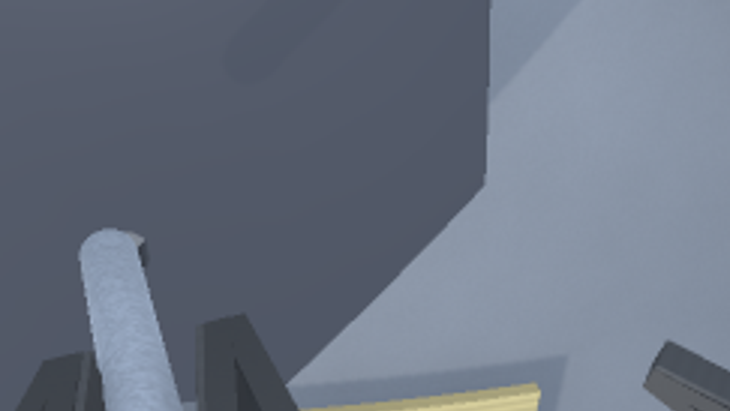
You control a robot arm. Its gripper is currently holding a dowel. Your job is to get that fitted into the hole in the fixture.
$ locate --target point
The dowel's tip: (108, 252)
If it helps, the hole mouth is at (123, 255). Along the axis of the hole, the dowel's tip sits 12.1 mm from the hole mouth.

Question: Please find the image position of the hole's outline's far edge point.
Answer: (125, 278)

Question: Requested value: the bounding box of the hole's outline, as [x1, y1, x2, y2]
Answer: [96, 232, 150, 278]

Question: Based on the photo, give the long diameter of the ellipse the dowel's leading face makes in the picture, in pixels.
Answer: 50 px

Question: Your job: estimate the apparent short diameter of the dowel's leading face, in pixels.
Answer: 43 px

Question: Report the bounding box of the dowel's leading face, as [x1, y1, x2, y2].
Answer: [83, 231, 132, 274]

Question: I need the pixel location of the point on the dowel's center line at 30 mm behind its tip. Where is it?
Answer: (139, 393)

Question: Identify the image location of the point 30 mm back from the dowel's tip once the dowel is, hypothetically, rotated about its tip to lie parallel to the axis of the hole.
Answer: (121, 402)

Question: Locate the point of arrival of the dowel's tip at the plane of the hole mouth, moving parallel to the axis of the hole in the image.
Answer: (104, 207)

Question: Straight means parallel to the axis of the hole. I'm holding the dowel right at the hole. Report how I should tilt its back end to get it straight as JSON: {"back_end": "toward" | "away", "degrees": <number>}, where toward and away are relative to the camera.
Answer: {"back_end": "away", "degrees": 2}

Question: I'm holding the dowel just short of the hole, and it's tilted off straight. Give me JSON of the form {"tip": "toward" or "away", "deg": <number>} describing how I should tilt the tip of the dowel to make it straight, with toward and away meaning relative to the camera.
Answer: {"tip": "toward", "deg": 2}

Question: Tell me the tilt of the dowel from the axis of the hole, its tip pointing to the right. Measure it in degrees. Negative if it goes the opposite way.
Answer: -4

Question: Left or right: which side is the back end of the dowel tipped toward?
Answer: Right

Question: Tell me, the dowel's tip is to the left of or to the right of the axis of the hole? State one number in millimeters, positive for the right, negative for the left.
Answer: -1.9

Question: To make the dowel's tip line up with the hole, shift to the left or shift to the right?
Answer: right

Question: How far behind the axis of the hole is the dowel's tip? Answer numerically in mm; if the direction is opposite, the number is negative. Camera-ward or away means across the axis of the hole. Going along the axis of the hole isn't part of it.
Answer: -7.5

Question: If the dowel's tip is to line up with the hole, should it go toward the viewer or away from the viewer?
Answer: away
